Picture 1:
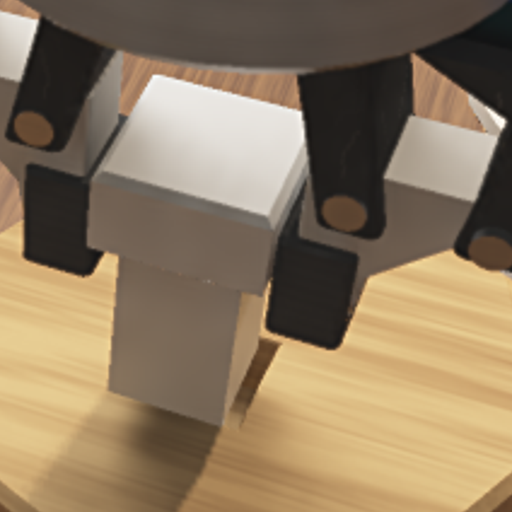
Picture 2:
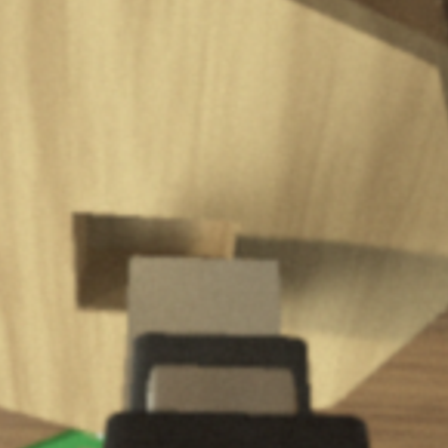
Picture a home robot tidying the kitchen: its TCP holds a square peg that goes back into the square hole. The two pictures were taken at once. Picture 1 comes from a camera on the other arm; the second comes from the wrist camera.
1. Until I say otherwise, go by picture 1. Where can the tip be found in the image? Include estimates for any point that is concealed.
(182, 371)
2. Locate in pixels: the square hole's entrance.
(196, 366)
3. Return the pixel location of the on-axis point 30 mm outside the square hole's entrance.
(212, 179)
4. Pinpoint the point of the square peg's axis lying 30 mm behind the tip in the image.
(205, 187)
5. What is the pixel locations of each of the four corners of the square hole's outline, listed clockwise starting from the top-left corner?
(158, 308), (280, 343), (237, 428), (110, 389)
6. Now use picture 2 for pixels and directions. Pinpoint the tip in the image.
(202, 301)
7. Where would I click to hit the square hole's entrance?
(153, 269)
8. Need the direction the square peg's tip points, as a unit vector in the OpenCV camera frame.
[0.00, -0.80, 0.61]
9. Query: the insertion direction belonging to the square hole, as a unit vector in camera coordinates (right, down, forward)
[0.03, -0.82, 0.58]
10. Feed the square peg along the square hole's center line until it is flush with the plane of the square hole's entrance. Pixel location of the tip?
(203, 273)
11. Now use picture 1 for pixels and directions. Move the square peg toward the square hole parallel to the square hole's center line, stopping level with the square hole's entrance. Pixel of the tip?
(181, 393)
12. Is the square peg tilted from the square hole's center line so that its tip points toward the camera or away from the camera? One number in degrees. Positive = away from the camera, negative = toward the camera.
2
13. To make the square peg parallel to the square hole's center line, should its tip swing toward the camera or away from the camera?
Toward
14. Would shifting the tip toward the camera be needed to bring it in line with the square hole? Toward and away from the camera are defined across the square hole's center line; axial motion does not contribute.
No
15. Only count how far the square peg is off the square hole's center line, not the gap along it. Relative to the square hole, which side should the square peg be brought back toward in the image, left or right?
Right
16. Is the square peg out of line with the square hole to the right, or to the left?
left
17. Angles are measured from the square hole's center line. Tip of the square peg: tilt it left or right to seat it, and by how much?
Right by 2°
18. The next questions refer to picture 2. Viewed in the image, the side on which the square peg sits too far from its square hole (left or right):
Right
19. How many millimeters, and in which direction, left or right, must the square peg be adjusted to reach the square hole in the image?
5 mm, left
